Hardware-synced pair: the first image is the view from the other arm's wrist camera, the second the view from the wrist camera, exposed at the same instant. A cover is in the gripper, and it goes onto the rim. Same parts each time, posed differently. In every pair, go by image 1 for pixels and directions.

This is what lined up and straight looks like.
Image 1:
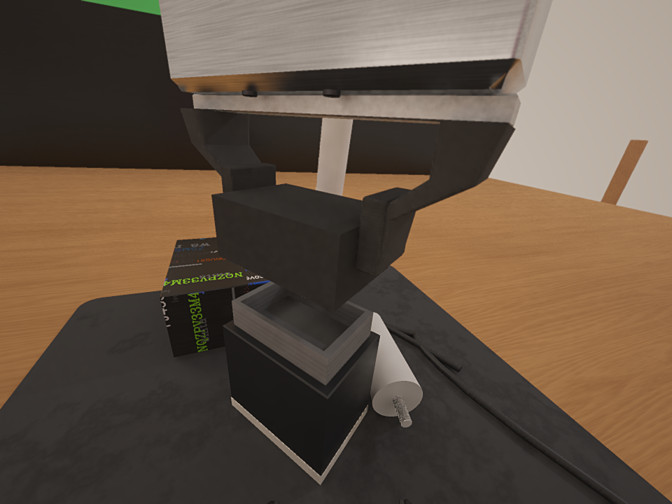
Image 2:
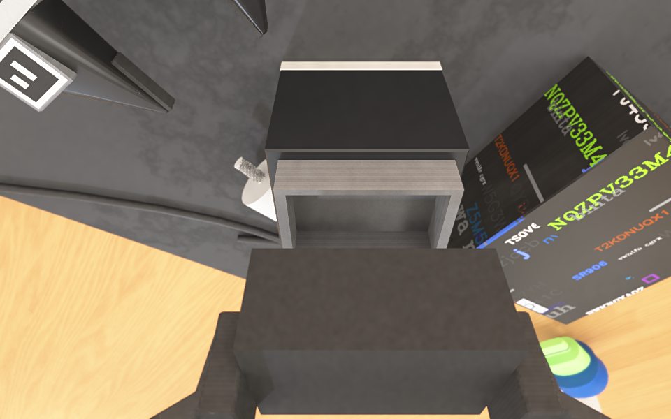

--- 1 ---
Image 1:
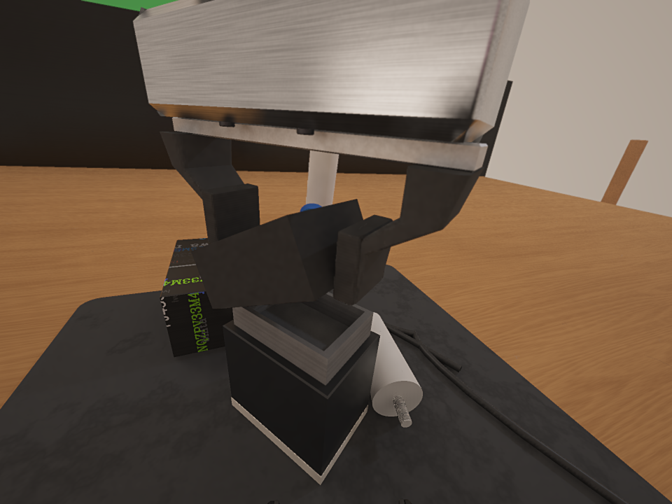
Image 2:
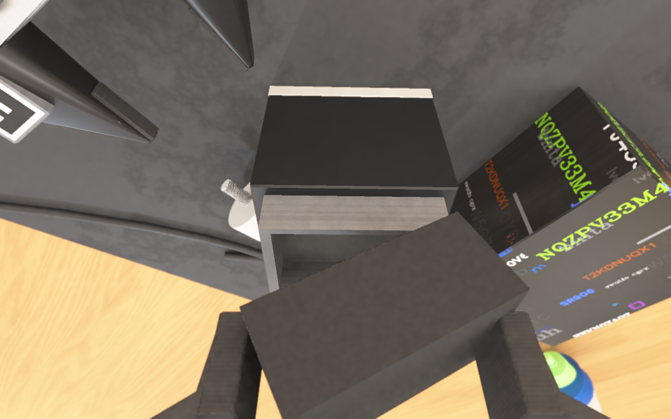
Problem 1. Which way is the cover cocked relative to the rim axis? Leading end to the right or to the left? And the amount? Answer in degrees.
18.9 degrees right

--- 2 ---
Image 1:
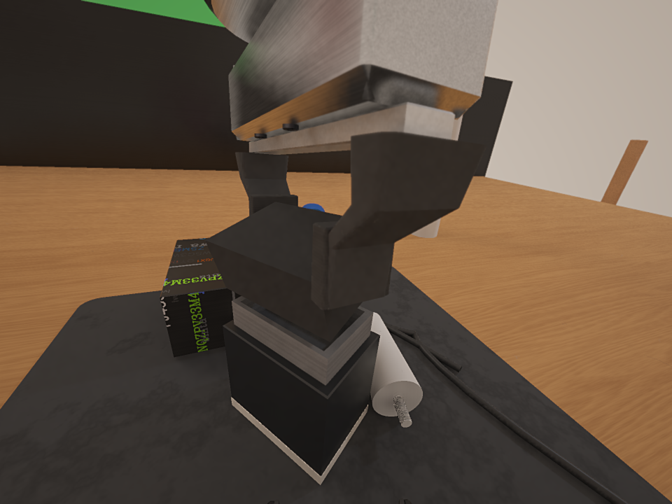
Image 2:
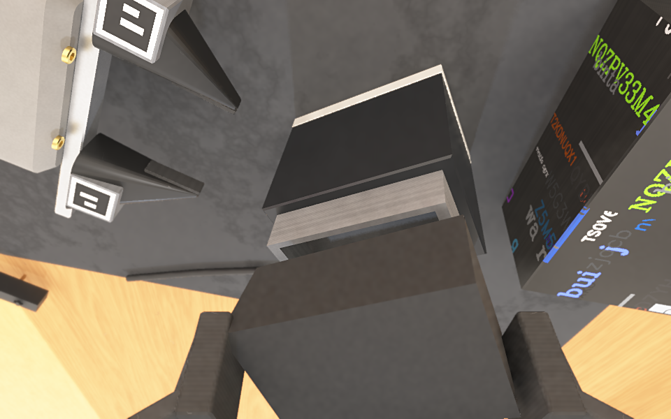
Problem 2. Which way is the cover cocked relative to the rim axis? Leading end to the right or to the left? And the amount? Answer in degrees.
11.5 degrees right
